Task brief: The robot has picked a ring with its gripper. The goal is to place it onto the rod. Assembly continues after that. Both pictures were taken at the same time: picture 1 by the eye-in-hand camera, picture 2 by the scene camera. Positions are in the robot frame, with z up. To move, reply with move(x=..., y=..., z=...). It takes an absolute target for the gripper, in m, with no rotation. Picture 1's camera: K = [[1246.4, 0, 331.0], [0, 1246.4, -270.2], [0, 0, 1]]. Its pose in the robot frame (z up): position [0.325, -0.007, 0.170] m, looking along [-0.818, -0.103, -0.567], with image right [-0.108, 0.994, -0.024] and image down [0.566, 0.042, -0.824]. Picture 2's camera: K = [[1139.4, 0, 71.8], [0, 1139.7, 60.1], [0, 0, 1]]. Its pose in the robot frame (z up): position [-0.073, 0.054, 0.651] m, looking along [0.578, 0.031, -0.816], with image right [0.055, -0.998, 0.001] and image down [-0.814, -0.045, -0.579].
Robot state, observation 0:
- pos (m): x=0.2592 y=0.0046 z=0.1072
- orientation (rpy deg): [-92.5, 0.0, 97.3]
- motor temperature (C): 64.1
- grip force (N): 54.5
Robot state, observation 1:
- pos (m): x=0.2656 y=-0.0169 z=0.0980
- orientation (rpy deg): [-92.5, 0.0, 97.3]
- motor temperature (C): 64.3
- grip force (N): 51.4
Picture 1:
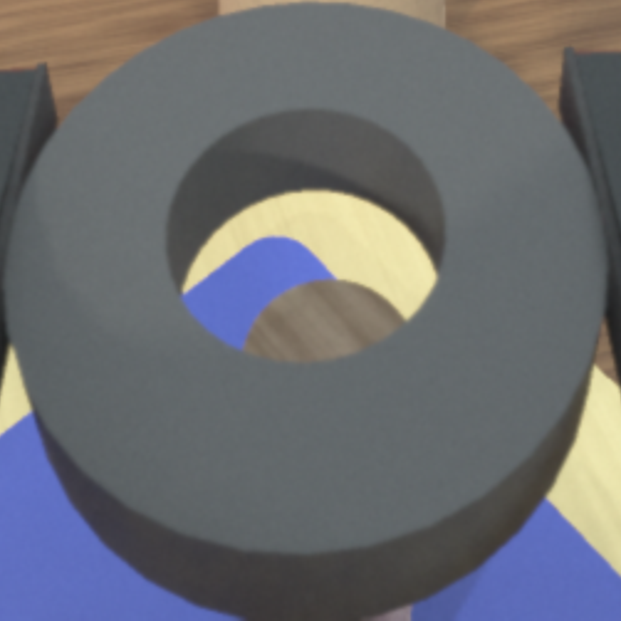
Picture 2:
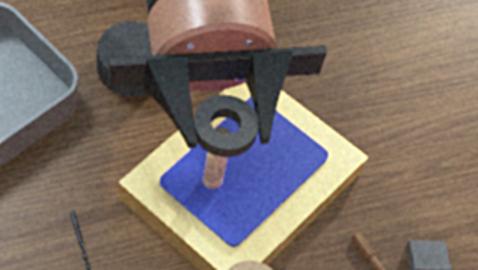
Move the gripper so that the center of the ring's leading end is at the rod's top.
move(x=0.2656, y=-0.0158, z=0.0914)
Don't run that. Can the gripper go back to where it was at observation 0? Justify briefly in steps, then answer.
Now at x=0.2656 y=-0.0169 z=0.0980
Move by x=-0.0064 y=0.0215 z=0.0092
x: 0.2656 - 0.0064 = 0.2592
y: -0.0169 + 0.0215 = 0.0046
z: 0.0980 + 0.0092 = 0.1072
Final answer: move(x=0.2592, y=0.0046, z=0.1072)
